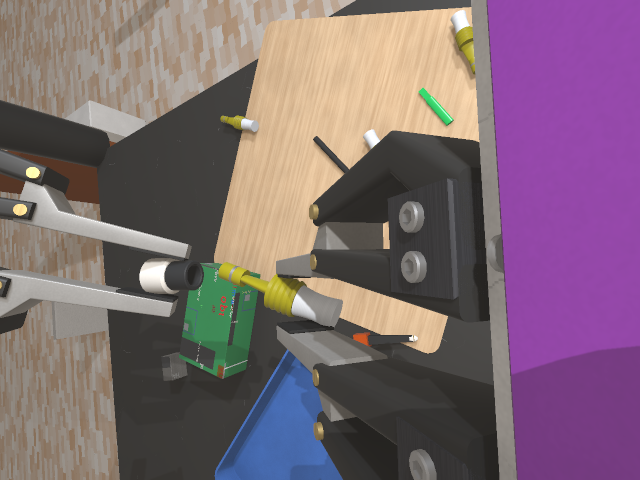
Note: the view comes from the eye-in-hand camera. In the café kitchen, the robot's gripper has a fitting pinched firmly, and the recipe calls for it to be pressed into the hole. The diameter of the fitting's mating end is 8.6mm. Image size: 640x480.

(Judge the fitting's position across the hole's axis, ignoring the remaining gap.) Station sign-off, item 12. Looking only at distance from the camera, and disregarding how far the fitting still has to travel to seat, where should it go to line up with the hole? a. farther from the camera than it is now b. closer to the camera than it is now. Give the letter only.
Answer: b
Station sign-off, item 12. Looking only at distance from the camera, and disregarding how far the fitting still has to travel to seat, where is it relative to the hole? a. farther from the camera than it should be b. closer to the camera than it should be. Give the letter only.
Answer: a
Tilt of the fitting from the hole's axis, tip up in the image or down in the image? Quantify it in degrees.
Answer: up, 20°
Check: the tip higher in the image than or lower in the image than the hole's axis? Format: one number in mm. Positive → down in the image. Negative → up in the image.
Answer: -2.3
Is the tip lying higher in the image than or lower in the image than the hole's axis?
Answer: higher
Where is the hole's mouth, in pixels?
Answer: (195, 275)
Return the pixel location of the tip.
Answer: (223, 270)
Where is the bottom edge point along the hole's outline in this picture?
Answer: (194, 285)
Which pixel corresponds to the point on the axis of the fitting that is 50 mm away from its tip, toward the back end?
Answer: (314, 306)
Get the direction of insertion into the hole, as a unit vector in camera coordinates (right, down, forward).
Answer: [-0.94, 0.05, 0.32]
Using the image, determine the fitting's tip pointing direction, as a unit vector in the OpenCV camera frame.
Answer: [-0.90, -0.29, 0.32]
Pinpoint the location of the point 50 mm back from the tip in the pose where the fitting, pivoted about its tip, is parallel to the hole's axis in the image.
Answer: (319, 268)
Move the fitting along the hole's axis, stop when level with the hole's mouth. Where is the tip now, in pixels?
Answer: (221, 270)
